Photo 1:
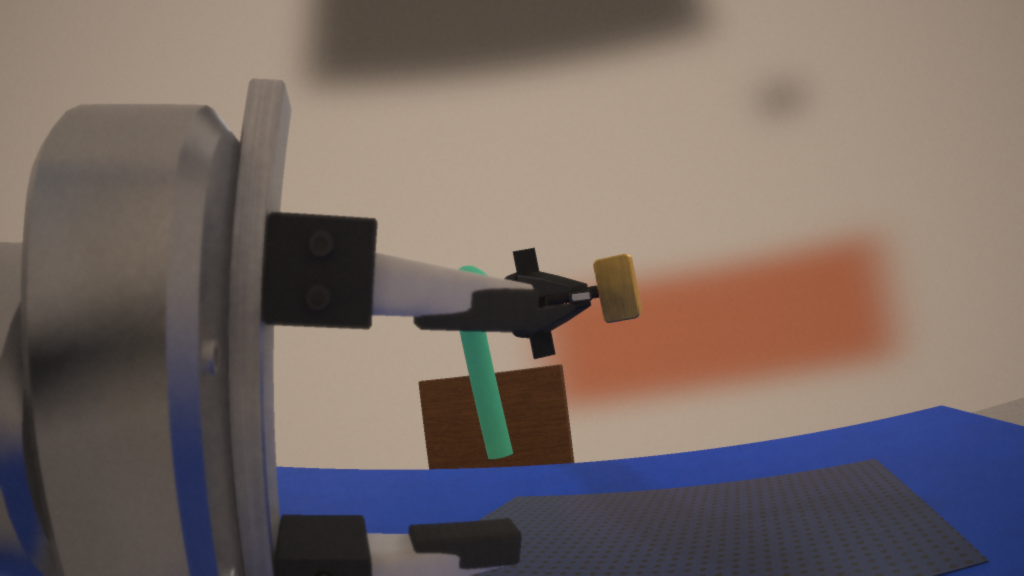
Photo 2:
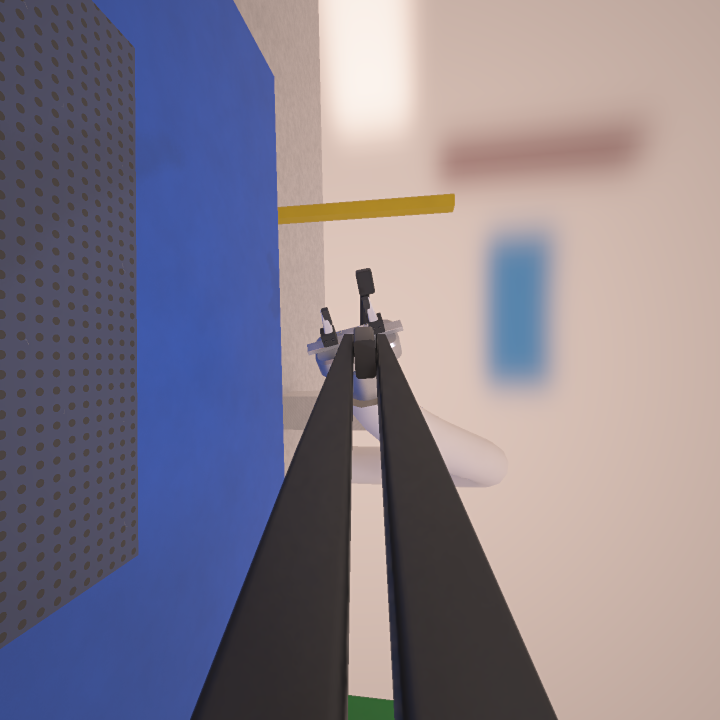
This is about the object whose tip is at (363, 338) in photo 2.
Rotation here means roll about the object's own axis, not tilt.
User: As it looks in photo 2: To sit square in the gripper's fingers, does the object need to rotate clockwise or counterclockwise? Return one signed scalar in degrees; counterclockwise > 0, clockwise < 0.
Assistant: -4.0
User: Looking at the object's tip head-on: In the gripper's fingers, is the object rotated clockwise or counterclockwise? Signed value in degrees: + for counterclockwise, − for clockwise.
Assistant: -4.0
